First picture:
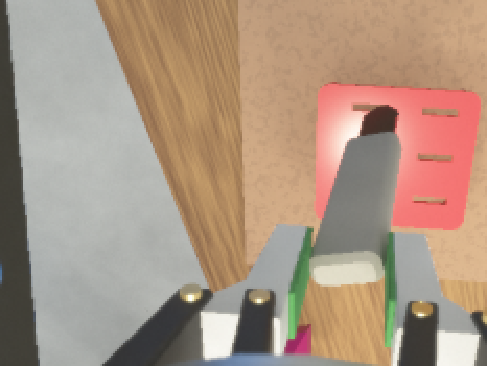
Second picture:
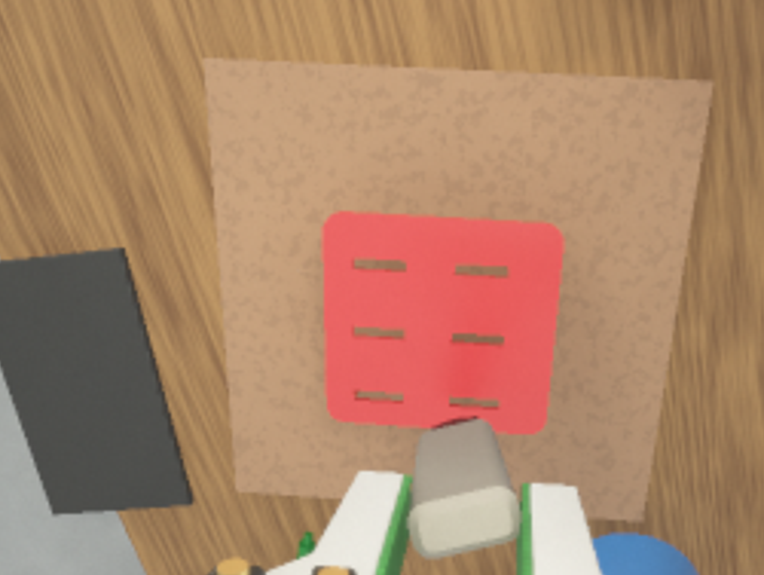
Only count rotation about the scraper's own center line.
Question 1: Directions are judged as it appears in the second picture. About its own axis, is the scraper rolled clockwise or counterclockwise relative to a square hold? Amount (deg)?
Counterclockwise, 16°
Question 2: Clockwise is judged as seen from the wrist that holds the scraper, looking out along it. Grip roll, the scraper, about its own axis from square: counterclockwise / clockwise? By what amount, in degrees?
Counterclockwise, 16°
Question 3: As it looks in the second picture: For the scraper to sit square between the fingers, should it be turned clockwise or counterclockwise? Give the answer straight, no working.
Clockwise
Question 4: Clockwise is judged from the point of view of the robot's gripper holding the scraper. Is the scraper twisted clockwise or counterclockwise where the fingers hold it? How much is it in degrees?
Counterclockwise, 16°
